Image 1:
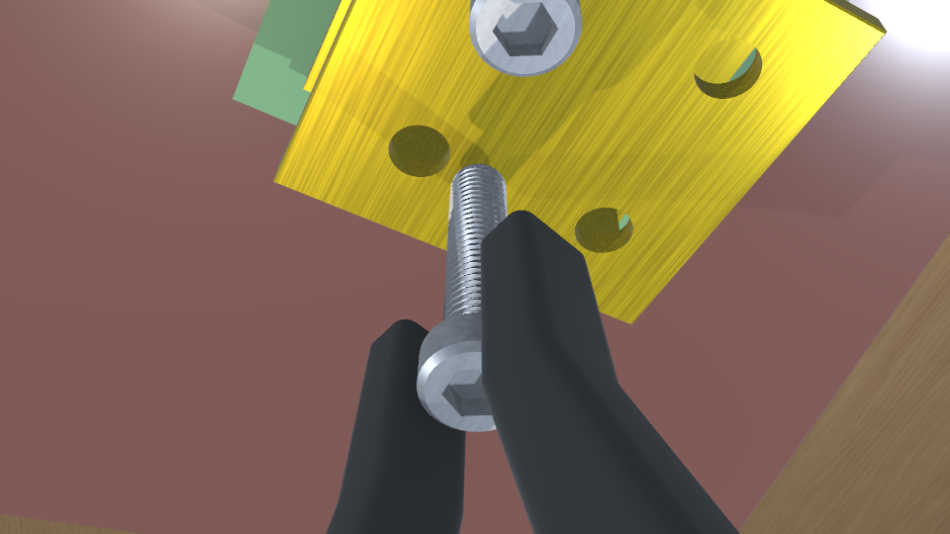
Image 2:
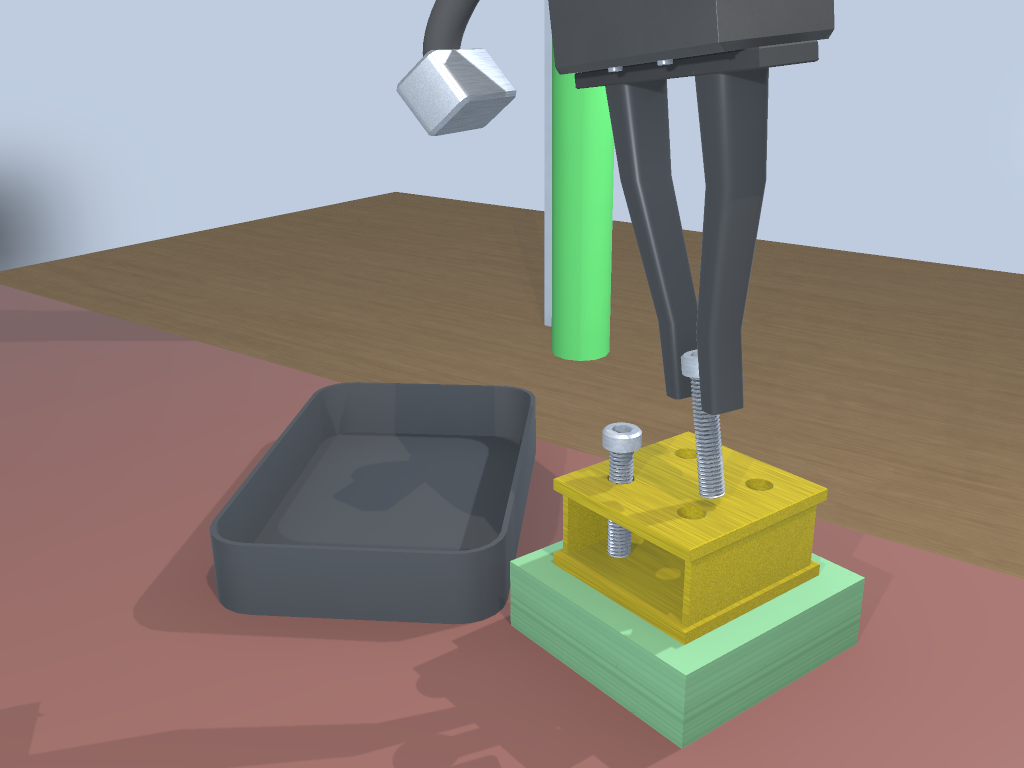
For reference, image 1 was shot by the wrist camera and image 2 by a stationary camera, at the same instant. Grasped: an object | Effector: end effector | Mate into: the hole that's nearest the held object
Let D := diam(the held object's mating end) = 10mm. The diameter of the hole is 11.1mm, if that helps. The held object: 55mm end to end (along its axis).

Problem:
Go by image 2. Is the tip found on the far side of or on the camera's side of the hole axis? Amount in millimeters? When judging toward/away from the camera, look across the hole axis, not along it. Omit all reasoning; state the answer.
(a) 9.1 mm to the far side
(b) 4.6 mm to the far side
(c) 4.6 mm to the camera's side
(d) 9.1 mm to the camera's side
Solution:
a
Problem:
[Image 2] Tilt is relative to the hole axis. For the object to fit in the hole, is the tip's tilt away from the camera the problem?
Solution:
No
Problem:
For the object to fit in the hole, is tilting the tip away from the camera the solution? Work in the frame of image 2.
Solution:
Yes
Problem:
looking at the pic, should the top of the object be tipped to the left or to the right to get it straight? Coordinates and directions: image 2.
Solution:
right
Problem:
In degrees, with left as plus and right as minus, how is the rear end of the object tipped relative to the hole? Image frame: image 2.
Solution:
+7°
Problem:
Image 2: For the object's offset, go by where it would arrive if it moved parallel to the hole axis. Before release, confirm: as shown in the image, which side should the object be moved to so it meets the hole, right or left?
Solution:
Left
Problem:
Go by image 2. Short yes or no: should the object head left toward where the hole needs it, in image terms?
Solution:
Yes
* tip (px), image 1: [478, 187]
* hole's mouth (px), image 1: [419, 151]
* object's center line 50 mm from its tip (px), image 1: [476, 366]
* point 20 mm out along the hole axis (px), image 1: [410, 220]
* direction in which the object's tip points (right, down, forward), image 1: [0.01, -0.55, 0.83]
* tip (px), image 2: [712, 494]
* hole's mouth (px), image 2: [691, 512]
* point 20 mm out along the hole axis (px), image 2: [694, 464]
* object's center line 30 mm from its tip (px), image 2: [706, 419]
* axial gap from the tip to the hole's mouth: 4.0 mm
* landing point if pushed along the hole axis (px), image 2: [711, 503]
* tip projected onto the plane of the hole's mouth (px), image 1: [478, 174]
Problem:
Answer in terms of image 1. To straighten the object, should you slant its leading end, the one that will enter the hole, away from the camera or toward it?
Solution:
toward
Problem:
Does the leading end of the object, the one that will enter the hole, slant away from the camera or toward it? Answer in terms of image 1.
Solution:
away
